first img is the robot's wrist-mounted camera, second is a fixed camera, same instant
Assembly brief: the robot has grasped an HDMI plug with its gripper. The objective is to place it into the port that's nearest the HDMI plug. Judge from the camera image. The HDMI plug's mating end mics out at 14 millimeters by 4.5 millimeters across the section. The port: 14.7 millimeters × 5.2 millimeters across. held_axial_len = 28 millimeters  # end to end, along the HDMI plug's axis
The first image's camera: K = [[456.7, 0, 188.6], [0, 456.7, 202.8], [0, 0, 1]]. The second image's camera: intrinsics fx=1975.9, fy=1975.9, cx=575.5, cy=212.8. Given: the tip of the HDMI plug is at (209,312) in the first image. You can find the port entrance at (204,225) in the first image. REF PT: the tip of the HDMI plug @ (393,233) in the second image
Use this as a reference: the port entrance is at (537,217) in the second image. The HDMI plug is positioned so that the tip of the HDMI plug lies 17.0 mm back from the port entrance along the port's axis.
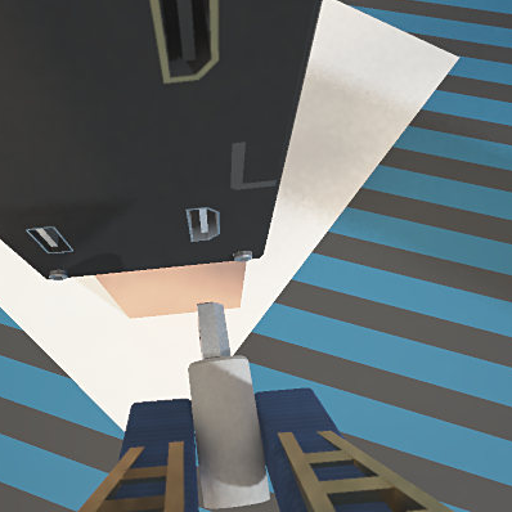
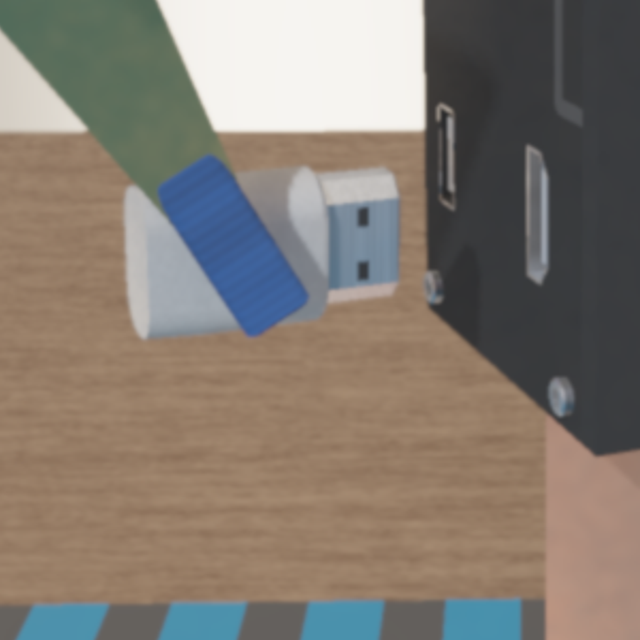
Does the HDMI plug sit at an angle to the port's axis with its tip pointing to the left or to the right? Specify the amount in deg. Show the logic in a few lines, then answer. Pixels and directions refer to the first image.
Tip at (209,312)
20 mm back along its center line: (226,437)
If it were straight, that would be at (222,437)
The difference has a component of 4.2 px to the right
At about 6.3 px/mm, that's 4.2 / 6.3 = 0.7 mm
Its back end leans asin(0.7 / 20) = 2° that way, so its tip points to the left
Final answer: 2° left
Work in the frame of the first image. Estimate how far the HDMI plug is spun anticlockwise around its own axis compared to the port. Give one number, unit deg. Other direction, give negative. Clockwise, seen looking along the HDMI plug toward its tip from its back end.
-3
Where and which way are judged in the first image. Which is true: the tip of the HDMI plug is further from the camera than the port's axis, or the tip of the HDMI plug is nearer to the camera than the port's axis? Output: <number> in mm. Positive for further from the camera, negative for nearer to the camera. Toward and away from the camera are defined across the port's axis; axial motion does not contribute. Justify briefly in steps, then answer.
The first image: tip at (209,312), port at (204,225)
The second image: tip at (393,233), port at (537,217)
Let g be the gap along the axis, d the offset away from the first image's camera, and s the offset to the right in the first image
s ≈ -0.7 mm
In the first image it looks 15.6 mm out along the axis: 0.91 g + 0.4 d = 15.6
In the second image it looks 0.0 mm across the axis (down is positive): 0.96 d + 0.29 s = 0.0
Solving: g = 17.0 mm, d = 0.2 mm
Final answer: 0.2
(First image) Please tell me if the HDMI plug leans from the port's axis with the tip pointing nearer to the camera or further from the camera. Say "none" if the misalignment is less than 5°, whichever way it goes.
none
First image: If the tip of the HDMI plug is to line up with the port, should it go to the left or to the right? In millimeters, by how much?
0.7 mm right
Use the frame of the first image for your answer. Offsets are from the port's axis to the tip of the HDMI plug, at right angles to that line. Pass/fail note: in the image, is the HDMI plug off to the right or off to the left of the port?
Off to the left
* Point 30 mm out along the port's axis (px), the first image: (222,390)
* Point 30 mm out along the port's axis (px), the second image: (279,247)
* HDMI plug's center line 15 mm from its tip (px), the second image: (261,248)
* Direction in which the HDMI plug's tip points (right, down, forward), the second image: [0.90, -0.10, 0.42]
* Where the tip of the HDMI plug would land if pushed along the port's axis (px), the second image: (535,217)
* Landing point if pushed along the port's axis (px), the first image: (200,225)
